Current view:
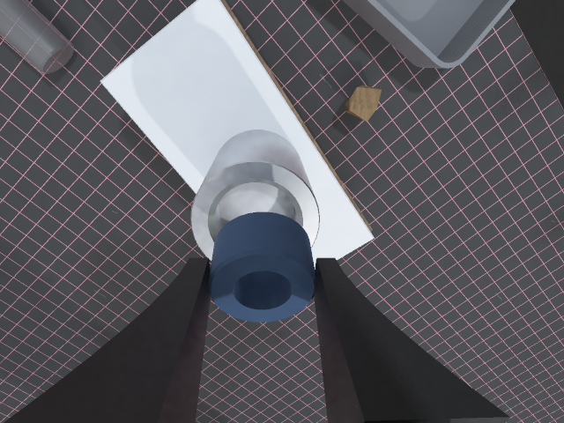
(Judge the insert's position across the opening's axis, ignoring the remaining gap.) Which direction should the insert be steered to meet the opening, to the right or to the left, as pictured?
It should be steered to the left.
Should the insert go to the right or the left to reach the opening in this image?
The left
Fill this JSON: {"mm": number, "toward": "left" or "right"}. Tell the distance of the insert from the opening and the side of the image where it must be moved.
{"mm": 2, "toward": "left"}
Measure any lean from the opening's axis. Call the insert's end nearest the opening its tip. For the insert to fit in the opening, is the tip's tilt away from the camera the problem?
No
